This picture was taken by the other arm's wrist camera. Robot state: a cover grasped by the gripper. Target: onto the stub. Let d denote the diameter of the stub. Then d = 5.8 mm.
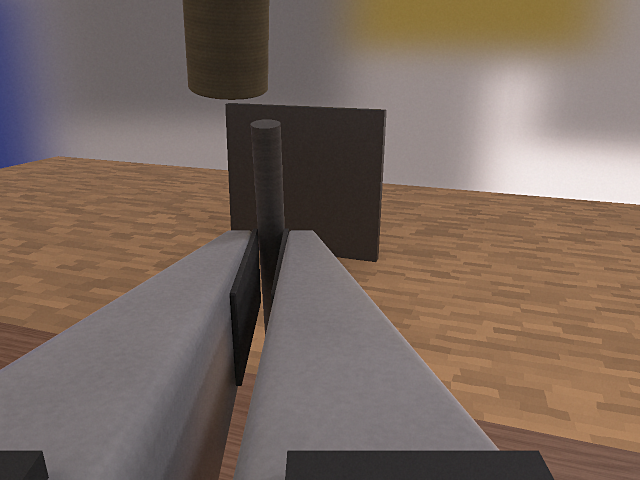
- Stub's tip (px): [265, 123]
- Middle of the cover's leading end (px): [228, 88]
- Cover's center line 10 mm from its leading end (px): [227, 27]
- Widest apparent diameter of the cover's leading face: 80 px
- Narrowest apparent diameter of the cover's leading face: 22 px
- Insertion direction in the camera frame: [0.00, 0.87, 0.50]
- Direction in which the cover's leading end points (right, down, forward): [-0.07, 0.85, 0.52]
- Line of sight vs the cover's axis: 74.5°
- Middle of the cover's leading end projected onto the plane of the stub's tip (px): [232, 135]
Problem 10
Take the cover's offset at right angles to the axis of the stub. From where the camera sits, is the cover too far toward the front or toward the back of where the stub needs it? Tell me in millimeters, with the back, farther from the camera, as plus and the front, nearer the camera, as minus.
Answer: -5.9 mm
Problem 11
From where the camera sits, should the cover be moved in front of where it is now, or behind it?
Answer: behind
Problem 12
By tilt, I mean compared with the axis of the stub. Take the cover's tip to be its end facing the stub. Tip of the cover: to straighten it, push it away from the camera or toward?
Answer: Toward
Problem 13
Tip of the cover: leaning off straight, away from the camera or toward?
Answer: Away
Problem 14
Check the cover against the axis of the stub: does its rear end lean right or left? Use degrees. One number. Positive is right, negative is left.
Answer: +3.6
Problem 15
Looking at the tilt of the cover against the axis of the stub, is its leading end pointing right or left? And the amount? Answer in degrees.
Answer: 3.6° left
